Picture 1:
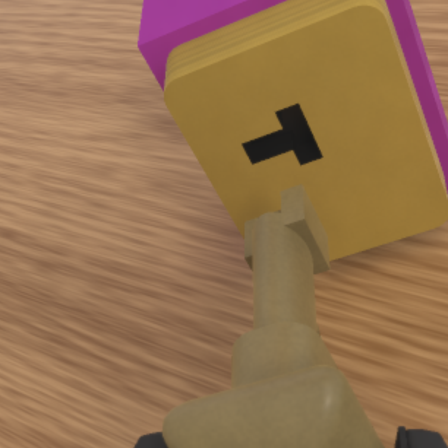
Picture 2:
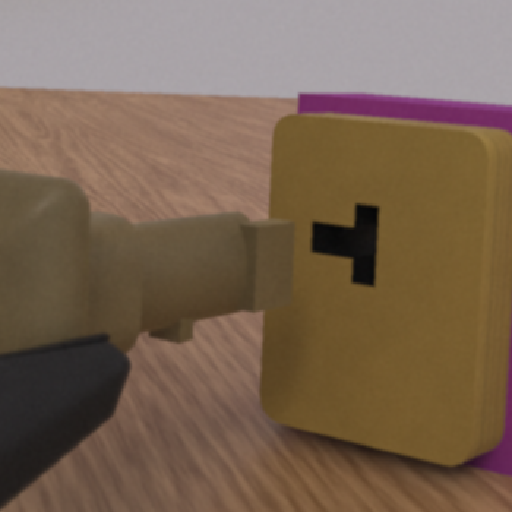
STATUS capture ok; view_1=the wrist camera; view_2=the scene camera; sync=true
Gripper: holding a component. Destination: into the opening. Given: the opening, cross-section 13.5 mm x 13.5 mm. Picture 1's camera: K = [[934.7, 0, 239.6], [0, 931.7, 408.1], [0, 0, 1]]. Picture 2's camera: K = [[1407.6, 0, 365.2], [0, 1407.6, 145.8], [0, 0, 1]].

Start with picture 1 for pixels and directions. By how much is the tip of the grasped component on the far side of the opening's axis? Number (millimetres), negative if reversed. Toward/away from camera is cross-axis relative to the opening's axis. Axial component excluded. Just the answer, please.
0.3
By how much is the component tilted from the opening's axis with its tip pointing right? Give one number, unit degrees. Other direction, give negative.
0
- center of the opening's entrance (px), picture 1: (278, 142)
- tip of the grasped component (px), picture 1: (281, 219)
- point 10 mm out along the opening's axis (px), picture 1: (279, 175)
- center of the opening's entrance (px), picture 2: (343, 241)
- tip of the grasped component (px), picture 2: (262, 257)
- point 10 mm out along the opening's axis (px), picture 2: (308, 247)
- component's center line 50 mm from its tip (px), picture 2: (14, 298)
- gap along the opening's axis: 22.0 mm
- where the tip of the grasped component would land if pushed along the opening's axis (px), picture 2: (343, 243)
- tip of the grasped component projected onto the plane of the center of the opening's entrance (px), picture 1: (279, 144)
